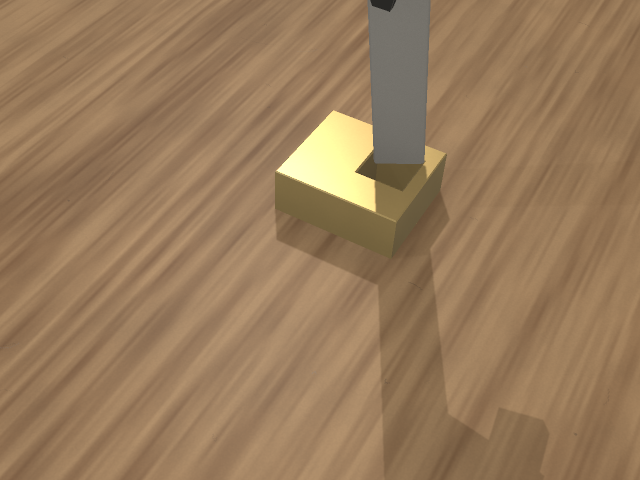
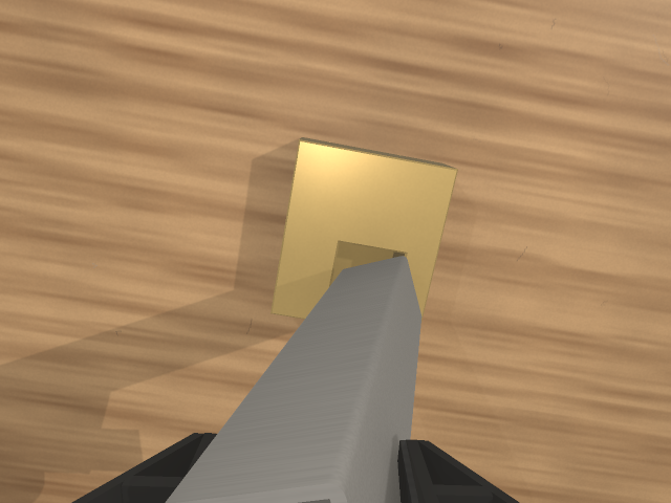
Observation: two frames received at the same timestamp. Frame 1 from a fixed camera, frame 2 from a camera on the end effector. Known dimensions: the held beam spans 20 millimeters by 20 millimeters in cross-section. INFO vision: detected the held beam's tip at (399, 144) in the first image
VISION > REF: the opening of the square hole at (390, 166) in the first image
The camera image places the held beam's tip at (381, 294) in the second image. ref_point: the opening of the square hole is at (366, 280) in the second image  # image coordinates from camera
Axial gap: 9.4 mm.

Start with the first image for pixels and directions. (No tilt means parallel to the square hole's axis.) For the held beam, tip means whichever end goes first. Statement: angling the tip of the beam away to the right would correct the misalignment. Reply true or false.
false
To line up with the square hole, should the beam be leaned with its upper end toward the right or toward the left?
Its upper end should be leaned toward the right.
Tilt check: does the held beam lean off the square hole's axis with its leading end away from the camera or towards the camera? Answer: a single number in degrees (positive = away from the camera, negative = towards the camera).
11
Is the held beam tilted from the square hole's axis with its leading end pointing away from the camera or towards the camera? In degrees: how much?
away, 11 degrees
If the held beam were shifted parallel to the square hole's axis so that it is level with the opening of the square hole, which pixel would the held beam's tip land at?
(396, 161)
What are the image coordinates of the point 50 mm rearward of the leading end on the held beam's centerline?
(399, 53)
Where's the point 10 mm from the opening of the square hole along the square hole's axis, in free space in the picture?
(392, 147)
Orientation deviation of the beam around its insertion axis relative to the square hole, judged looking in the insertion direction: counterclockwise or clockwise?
counterclockwise
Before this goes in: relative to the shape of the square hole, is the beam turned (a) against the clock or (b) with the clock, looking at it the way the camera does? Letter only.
a
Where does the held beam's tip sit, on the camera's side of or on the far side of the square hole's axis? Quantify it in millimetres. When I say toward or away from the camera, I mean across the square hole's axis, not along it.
far side, 3.3 mm
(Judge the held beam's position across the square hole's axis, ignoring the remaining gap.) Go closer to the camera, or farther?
Closer.
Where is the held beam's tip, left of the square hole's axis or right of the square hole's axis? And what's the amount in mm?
right, 2.4 mm
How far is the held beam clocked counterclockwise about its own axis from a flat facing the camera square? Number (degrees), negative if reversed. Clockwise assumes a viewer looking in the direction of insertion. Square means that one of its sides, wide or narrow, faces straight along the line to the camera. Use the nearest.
-1
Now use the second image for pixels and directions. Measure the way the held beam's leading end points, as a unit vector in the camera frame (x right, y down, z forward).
[0.19, -0.20, 0.96]
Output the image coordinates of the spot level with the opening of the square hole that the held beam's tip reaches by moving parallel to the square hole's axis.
(377, 285)
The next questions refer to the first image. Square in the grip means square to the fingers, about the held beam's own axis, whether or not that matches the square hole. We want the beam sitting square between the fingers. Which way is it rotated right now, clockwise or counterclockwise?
Right now it's rotated counterclockwise, by 18°.
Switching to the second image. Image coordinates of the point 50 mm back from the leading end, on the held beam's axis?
(354, 364)
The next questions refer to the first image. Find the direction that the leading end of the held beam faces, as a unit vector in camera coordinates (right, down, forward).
[0.08, 0.55, 0.83]
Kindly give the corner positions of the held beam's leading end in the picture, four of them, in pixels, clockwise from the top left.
(375, 125), (424, 125), (424, 163), (373, 163)
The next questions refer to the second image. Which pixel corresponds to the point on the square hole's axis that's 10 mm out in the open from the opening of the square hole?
(368, 290)
